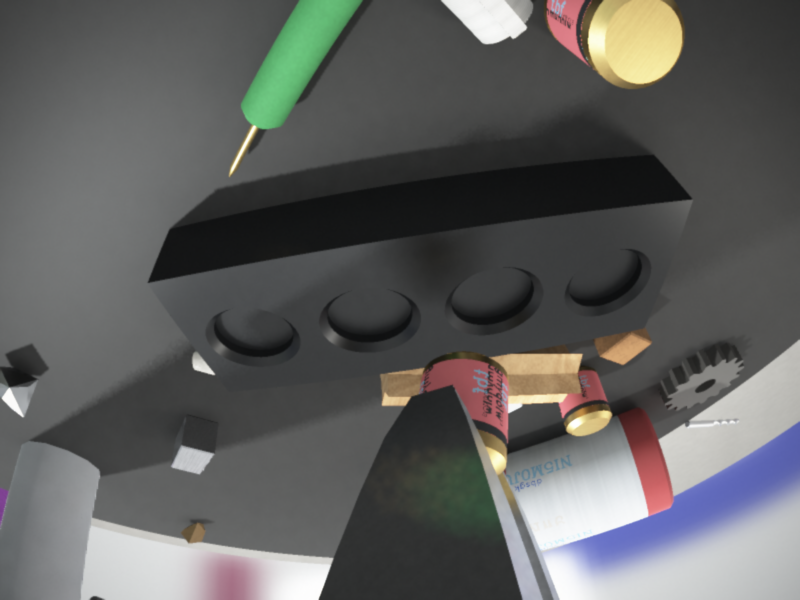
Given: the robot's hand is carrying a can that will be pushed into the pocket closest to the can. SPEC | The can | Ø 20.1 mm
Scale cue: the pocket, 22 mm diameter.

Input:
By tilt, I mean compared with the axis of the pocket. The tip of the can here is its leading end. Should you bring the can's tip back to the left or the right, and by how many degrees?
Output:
The left, 13°
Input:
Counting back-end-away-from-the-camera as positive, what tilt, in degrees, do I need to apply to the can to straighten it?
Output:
7 degrees
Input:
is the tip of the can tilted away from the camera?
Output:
yes
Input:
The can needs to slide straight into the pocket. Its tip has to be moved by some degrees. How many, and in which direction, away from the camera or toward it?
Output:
7 degrees, toward the camera.
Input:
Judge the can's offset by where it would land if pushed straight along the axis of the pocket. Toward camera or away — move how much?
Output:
0.9 mm toward the camera.
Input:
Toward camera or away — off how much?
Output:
0.9 mm away from the camera.
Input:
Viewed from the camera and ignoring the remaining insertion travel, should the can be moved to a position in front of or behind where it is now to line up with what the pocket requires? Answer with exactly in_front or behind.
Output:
in_front
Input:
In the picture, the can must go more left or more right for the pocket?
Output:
More right
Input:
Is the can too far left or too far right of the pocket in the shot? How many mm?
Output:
Left, 10.9 mm
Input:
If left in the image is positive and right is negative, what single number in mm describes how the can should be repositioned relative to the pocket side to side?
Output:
-10.9 mm
